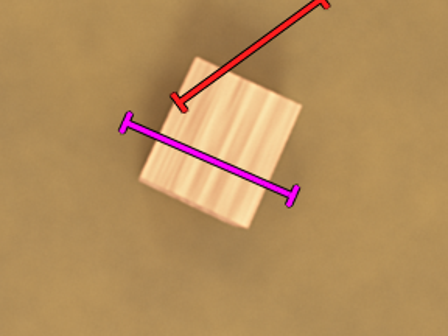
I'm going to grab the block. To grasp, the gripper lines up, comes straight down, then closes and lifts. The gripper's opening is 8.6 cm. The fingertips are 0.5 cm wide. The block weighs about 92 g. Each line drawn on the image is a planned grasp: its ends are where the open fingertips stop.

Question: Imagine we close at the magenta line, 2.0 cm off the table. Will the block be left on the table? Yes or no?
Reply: No
